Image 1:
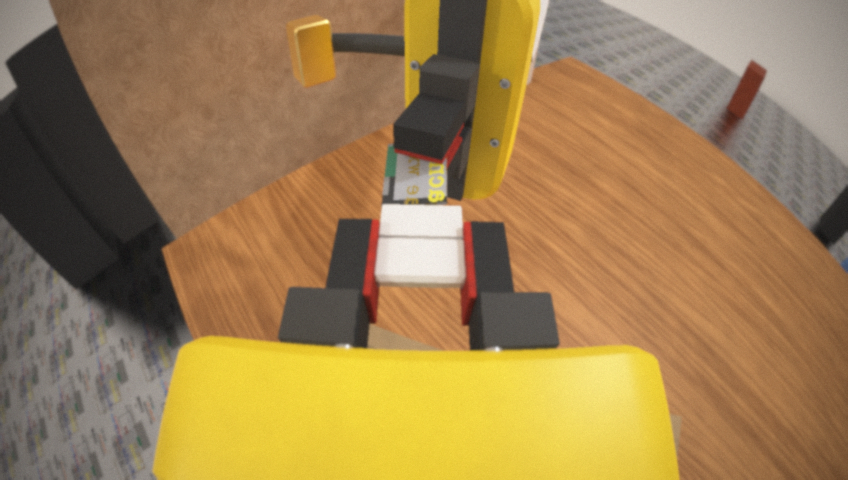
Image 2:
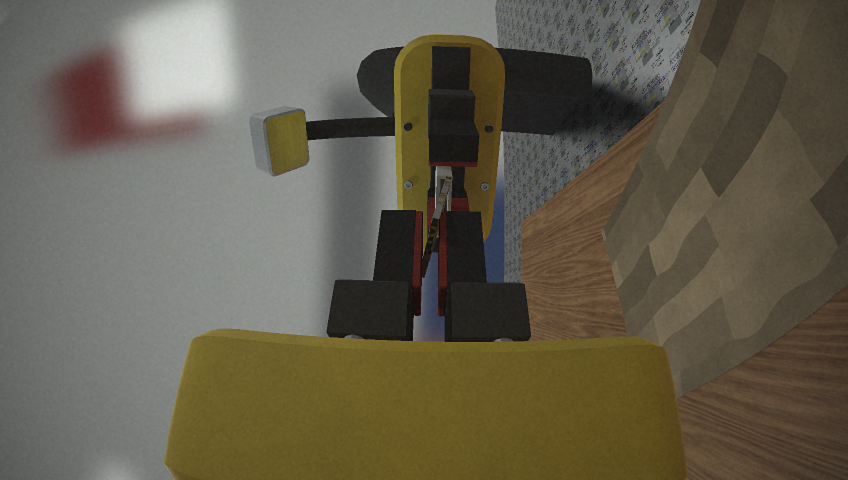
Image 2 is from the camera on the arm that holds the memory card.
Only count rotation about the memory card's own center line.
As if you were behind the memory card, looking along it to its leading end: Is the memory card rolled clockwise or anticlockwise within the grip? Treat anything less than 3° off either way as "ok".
Clockwise
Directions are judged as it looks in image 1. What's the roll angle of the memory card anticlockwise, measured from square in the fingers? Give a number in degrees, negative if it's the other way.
11
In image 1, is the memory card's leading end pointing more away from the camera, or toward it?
Toward
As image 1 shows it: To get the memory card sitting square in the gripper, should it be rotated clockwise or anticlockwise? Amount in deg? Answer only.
Clockwise, 11°
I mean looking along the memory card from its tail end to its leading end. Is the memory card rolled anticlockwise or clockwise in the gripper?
Clockwise
